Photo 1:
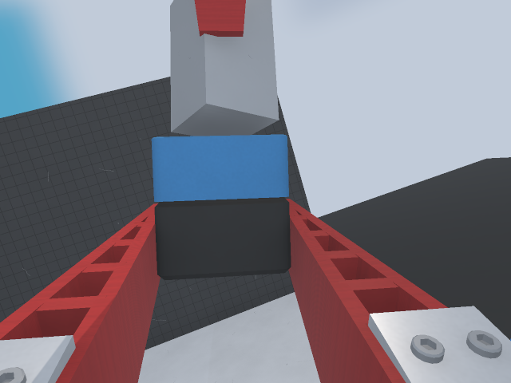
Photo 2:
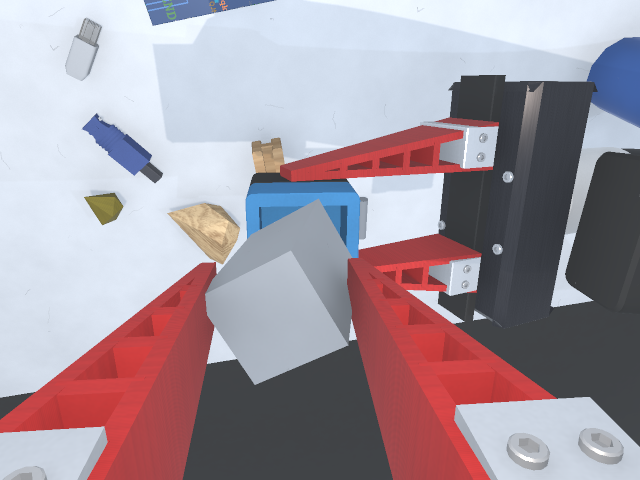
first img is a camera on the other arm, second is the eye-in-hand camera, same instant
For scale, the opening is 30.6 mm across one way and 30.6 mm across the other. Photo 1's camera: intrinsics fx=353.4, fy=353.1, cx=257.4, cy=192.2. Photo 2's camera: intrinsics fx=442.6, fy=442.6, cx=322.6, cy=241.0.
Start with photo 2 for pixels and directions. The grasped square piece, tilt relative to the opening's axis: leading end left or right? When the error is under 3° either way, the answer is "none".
Right

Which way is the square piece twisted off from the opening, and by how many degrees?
Counterclockwise, 30°

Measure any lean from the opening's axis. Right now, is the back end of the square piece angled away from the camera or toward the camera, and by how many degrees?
Toward the camera, 2 degrees

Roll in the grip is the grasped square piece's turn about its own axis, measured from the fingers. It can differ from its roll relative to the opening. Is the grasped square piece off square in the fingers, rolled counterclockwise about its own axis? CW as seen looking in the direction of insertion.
Yes

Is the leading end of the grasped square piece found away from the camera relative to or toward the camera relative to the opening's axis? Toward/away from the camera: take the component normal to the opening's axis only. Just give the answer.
Toward
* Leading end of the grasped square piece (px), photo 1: (223, 126)
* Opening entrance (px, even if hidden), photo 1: (220, 142)
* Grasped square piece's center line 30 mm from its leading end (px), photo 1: (220, 46)
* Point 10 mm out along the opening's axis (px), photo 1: (219, 113)
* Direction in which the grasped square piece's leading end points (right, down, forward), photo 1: [0.05, 0.98, -0.17]
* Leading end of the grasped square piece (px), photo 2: (304, 250)
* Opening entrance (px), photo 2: (303, 247)
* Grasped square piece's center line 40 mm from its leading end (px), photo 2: (280, 303)
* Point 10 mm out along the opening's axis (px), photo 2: (305, 258)
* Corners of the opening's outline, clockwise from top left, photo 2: (258, 206), (347, 205), (345, 285), (262, 288)
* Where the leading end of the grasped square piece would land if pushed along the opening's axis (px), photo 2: (303, 244)
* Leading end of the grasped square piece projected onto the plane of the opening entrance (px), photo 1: (224, 142)
